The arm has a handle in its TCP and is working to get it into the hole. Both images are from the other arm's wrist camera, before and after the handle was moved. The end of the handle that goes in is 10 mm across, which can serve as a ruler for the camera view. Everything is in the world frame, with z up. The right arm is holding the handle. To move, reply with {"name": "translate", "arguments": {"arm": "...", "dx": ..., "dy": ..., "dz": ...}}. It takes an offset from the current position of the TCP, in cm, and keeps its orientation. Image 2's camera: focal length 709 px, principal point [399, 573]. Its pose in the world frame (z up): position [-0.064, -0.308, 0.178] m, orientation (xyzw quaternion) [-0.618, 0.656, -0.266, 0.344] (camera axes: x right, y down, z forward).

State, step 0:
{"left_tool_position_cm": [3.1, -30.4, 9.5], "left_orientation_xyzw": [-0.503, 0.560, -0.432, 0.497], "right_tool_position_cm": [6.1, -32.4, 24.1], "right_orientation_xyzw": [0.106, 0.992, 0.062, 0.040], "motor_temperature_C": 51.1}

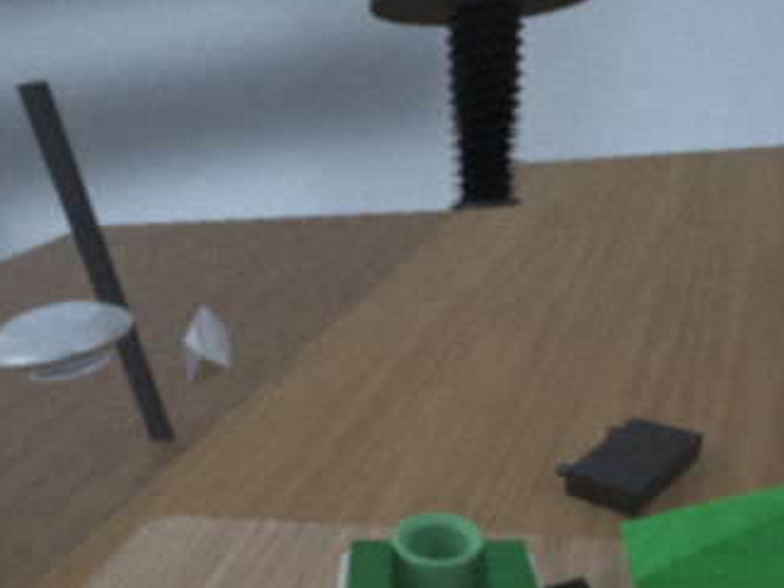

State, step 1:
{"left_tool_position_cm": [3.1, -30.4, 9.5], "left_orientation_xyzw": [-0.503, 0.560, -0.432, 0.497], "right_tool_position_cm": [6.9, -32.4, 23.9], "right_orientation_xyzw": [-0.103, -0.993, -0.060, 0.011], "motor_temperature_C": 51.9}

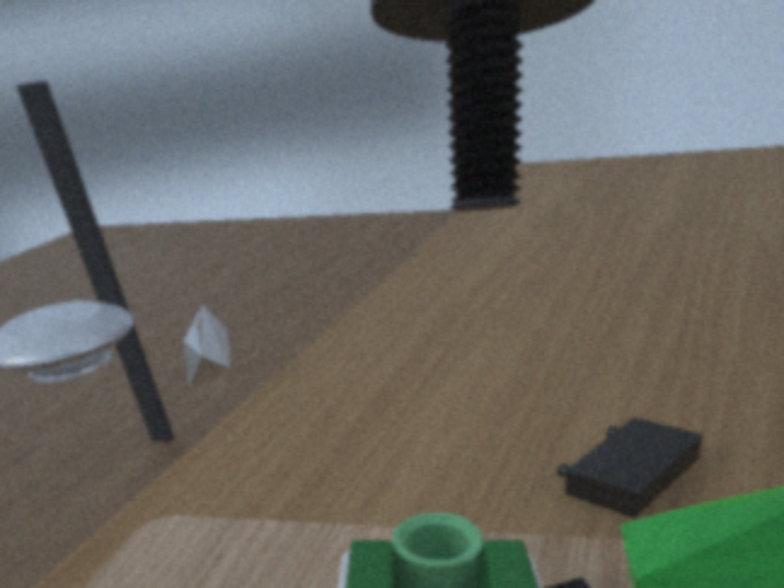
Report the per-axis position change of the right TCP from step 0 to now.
[0.8, 0.0, -0.2]
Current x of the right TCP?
6.9
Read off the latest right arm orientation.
[-0.103, -0.993, -0.060, 0.011]
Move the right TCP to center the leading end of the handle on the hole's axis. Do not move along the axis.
{"name": "translate", "arguments": {"arm": "right", "dx": -0.8, "dy": 0.5, "dz": 0.1}}
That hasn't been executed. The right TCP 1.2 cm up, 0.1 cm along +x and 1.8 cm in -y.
{"name": "translate", "arguments": {"arm": "right", "dx": 0.1, "dy": -1.8, "dz": 1.2}}
